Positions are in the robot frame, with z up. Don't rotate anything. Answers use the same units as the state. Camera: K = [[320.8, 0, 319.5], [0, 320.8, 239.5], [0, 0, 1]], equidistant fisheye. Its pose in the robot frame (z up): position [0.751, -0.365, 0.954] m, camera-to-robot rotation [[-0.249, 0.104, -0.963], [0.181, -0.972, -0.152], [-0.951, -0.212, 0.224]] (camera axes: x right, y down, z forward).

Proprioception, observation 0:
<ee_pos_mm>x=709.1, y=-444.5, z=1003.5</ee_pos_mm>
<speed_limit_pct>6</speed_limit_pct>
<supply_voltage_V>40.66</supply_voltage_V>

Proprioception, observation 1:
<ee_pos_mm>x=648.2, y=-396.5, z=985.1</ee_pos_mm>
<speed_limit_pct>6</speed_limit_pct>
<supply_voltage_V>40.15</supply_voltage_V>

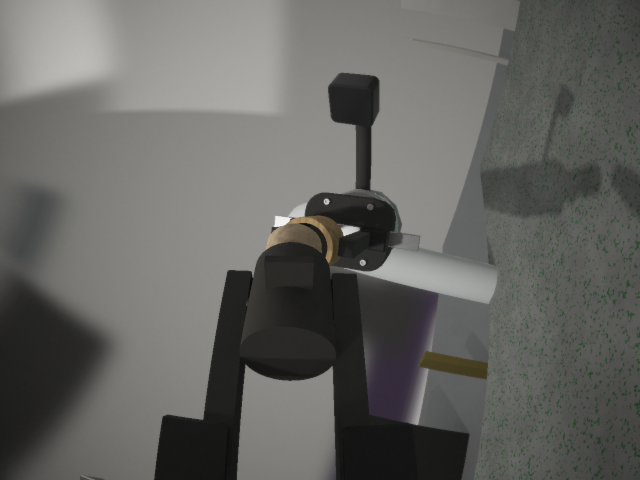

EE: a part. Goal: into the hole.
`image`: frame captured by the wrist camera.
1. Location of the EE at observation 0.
x=709.1, y=-444.5, z=1003.5
